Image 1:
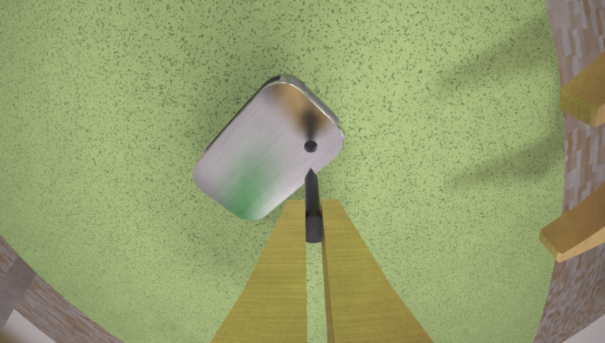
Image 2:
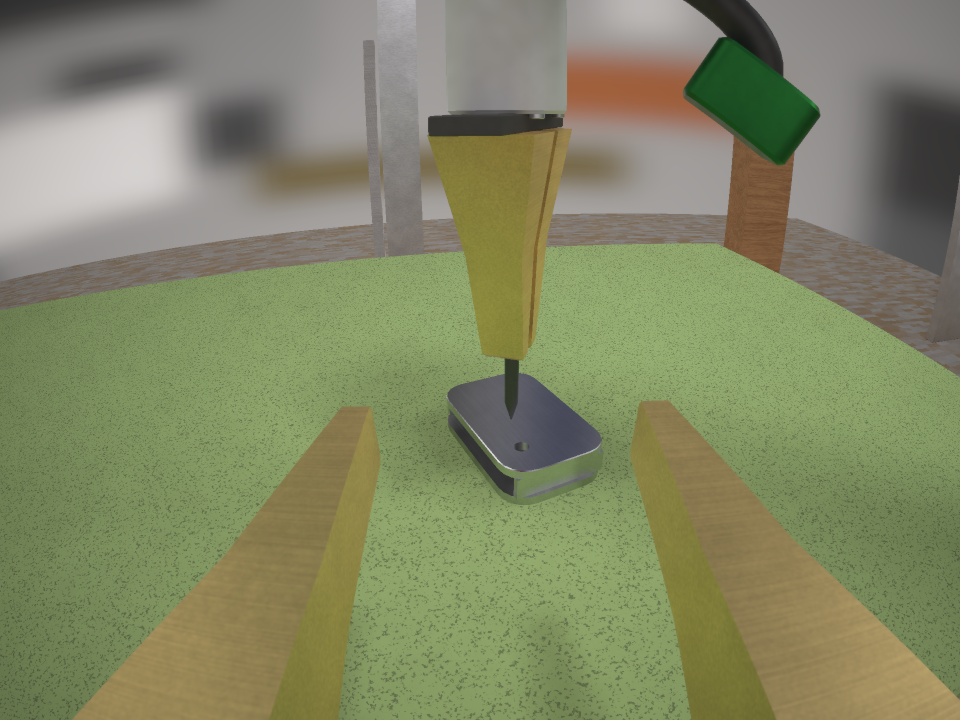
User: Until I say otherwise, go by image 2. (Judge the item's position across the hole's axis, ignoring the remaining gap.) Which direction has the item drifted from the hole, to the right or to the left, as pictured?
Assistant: It has drifted to the left.
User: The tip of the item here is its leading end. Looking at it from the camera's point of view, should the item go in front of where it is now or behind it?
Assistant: front
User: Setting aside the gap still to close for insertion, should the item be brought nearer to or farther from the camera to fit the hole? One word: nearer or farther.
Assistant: nearer
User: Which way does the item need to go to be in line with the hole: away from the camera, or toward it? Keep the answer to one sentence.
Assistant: It needs to go toward the camera.
